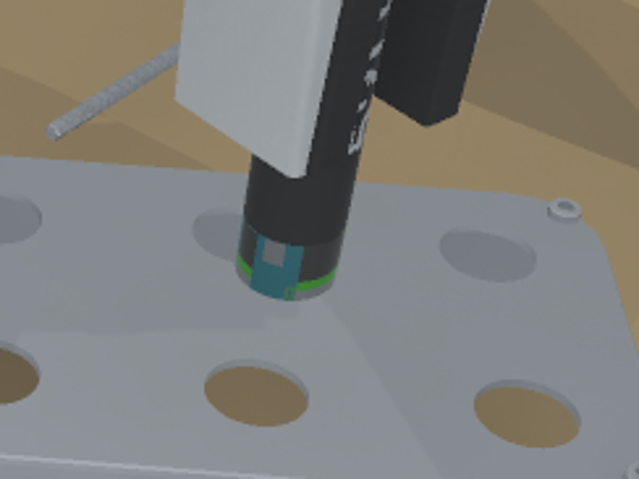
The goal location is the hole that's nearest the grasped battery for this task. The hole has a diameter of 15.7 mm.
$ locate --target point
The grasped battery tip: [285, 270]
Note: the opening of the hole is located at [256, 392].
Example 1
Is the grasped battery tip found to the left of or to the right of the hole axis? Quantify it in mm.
right, 0.3 mm
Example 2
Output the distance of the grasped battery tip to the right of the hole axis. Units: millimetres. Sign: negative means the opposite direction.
0.3
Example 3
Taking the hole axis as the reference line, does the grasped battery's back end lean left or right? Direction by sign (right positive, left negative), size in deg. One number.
-2
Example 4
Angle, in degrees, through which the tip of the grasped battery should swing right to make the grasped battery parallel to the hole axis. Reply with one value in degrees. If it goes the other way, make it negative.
-2
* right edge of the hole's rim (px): [308, 402]
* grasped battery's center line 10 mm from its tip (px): [295, 214]
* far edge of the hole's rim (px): [263, 360]
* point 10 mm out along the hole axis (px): [267, 339]
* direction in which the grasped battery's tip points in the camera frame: [0.00, 0.73, 0.69]
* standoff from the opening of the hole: 22.4 mm
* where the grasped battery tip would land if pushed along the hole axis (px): [258, 390]
